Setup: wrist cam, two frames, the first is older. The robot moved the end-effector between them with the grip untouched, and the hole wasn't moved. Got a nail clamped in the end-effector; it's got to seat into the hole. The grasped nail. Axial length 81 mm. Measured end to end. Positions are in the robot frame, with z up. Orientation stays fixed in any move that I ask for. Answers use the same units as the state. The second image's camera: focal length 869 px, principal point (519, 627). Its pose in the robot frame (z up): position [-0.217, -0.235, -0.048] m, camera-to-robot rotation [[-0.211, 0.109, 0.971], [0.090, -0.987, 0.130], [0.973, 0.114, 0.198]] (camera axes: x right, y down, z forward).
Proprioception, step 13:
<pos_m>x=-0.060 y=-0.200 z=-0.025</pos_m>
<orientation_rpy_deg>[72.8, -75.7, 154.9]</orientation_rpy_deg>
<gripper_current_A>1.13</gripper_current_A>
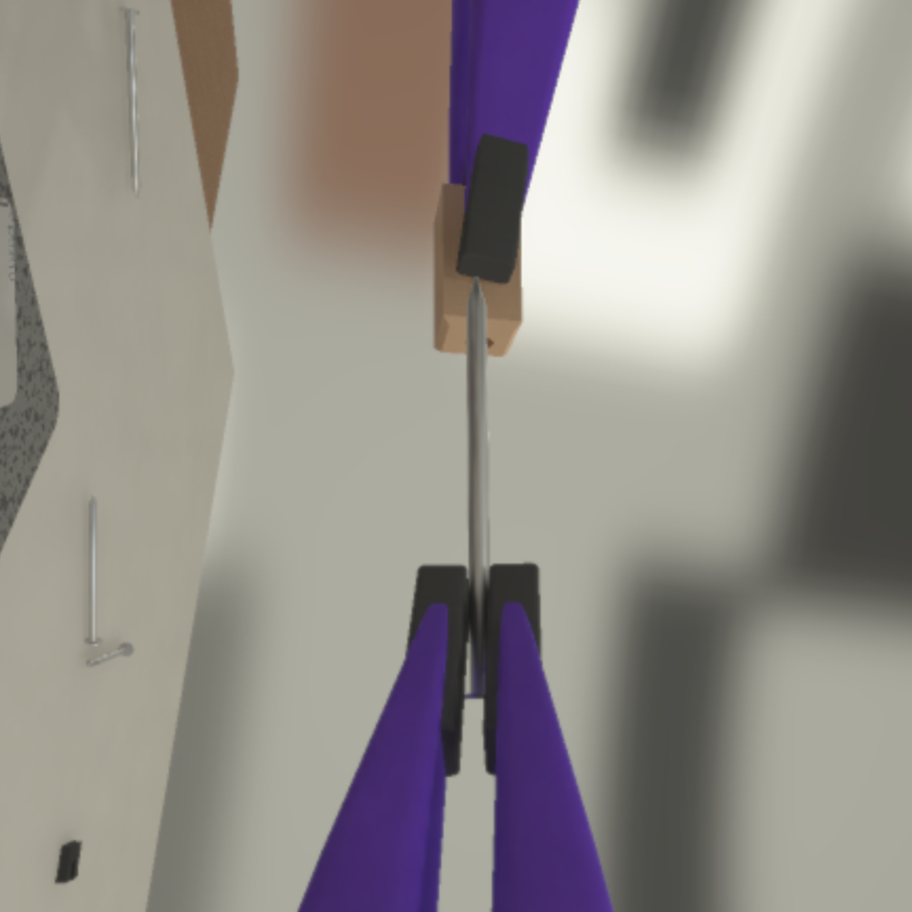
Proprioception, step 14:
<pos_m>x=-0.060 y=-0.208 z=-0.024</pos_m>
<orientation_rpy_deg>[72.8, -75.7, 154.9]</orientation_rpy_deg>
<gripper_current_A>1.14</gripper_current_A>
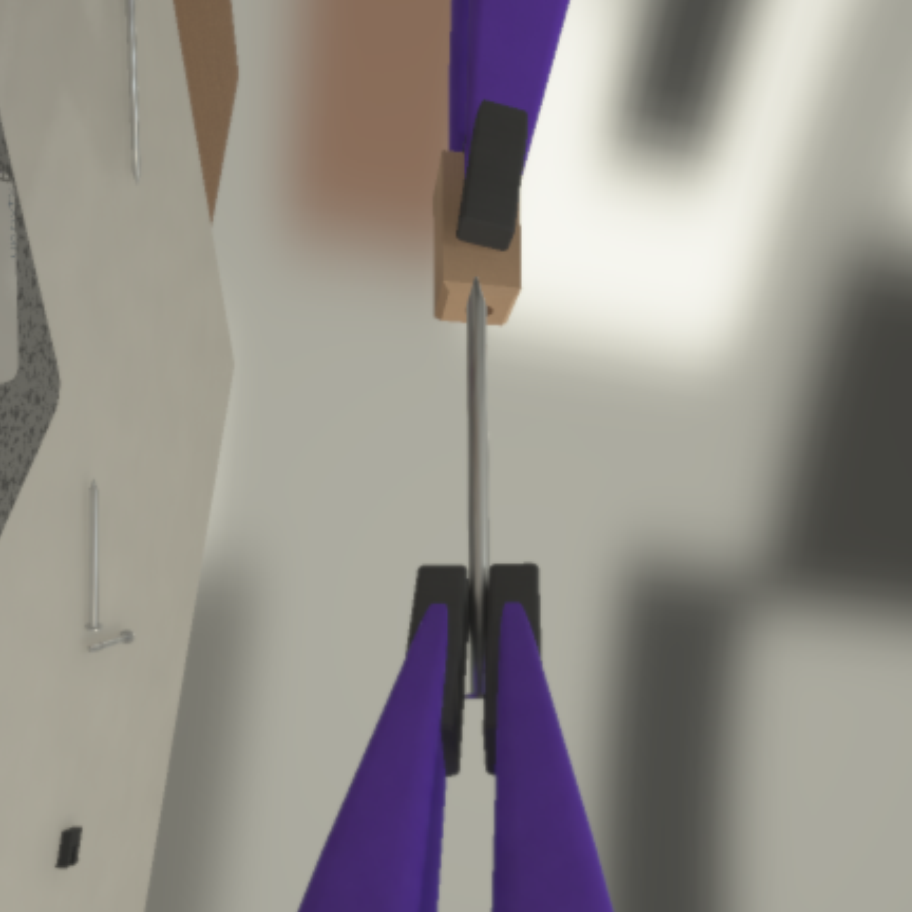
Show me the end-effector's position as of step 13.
x=-0.060 y=-0.200 z=-0.025
